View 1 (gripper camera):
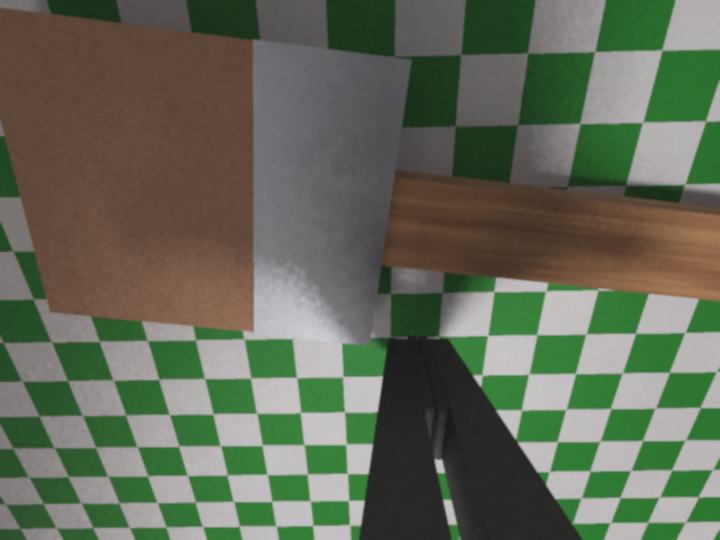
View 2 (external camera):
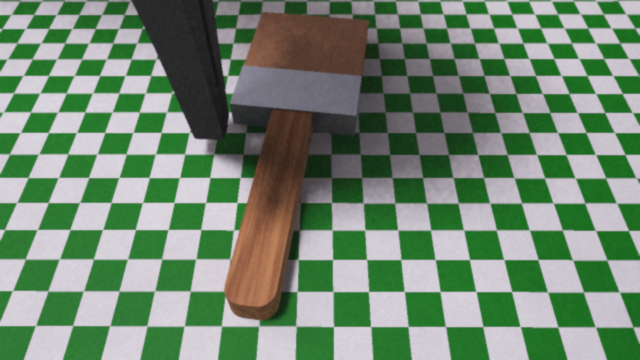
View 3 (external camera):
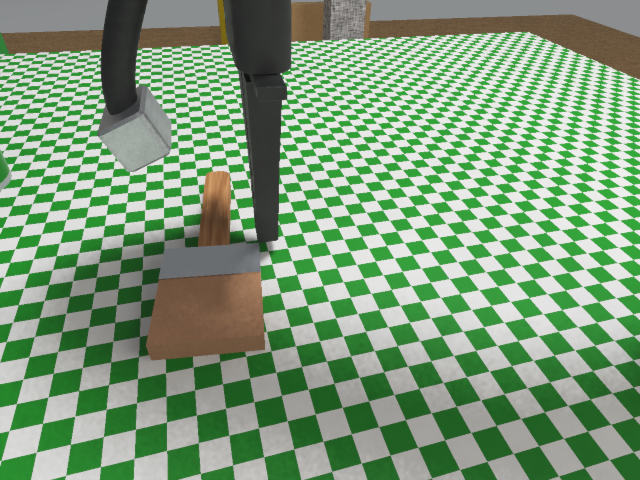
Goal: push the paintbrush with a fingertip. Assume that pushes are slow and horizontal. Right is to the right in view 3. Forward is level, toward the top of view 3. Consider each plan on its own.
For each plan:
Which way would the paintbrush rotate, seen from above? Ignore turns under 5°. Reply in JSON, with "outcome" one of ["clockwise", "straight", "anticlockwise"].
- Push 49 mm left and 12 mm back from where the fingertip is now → {"outcome": "anticlockwise"}
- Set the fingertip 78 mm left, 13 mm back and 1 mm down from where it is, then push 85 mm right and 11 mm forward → {"outcome": "clockwise"}
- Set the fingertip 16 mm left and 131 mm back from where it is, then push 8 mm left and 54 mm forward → {"outcome": "straight"}
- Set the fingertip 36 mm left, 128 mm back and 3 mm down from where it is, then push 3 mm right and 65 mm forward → {"outcome": "straight"}
